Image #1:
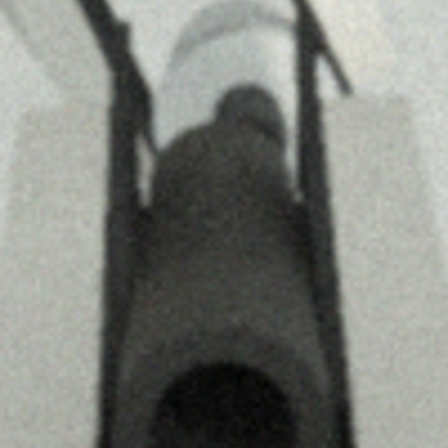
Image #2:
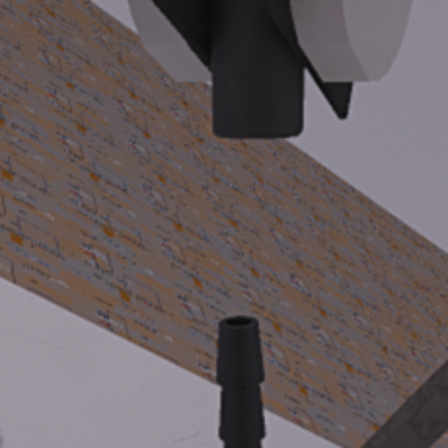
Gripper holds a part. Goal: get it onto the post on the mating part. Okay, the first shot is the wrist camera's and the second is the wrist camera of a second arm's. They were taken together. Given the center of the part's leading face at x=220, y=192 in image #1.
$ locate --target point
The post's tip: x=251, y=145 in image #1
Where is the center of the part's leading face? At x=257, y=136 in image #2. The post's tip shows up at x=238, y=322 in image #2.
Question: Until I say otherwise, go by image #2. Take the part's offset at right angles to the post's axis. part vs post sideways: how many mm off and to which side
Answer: 2.0 mm, right
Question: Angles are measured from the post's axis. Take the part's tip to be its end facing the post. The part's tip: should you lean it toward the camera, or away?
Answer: away
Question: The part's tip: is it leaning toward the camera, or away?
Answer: toward
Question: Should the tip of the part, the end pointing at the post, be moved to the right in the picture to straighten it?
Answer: Yes
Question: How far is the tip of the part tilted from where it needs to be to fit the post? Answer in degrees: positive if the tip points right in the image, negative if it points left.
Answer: -2°
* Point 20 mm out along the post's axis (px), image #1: x=257, y=181
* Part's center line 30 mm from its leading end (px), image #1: x=222, y=352
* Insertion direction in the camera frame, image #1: [0.05, -0.05, 1.00]
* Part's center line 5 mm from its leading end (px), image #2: x=258, y=66
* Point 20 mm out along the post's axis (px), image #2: x=230, y=69
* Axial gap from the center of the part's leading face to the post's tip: 15.1 mm
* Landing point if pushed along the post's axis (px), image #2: x=261, y=320
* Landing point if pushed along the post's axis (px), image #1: x=220, y=163
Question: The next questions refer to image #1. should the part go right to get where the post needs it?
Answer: yes
